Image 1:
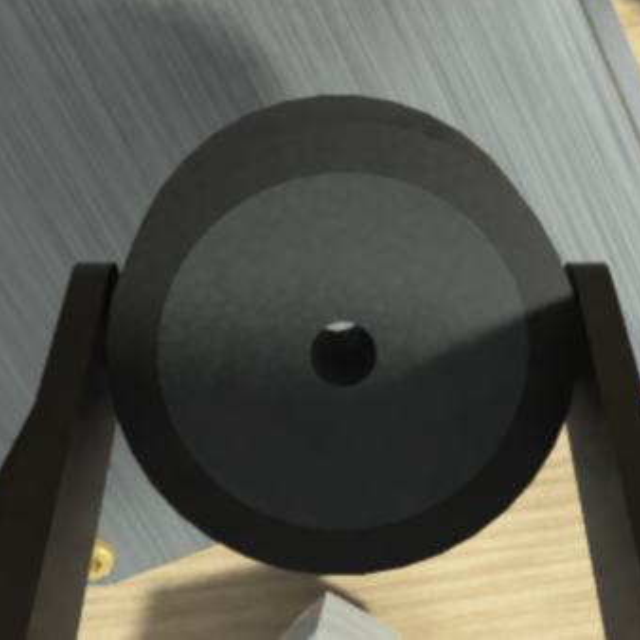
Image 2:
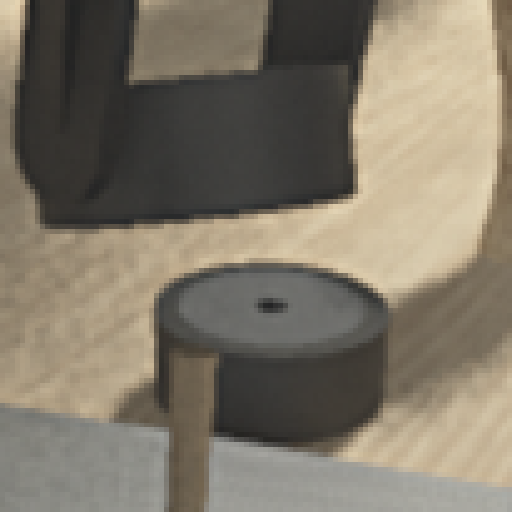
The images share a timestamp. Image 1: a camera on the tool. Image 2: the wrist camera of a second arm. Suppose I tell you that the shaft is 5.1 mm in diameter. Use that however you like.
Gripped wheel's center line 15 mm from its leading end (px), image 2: (185,83)
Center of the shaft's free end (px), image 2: (193,351)
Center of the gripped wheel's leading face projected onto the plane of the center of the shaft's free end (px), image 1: (337,221)
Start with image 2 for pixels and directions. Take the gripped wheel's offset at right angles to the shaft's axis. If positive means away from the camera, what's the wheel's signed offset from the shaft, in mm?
+3.3 mm
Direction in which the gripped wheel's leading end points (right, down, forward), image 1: [-0.03, -0.17, 0.98]
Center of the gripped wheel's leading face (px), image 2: (199,211)
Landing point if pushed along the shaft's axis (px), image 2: (192,342)
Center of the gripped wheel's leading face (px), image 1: (337,301)
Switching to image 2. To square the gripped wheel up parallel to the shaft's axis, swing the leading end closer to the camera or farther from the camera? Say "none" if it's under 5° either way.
Farther
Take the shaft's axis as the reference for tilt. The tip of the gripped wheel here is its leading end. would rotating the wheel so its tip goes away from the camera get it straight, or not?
yes
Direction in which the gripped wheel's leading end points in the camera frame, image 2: [0.11, 0.97, 0.22]
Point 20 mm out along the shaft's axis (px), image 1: (310,347)
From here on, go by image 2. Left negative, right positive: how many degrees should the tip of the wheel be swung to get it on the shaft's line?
-9°
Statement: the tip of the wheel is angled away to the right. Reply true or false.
true
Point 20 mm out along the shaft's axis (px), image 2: (201,184)
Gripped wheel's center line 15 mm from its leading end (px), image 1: (343,353)
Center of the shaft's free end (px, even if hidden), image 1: (314,243)
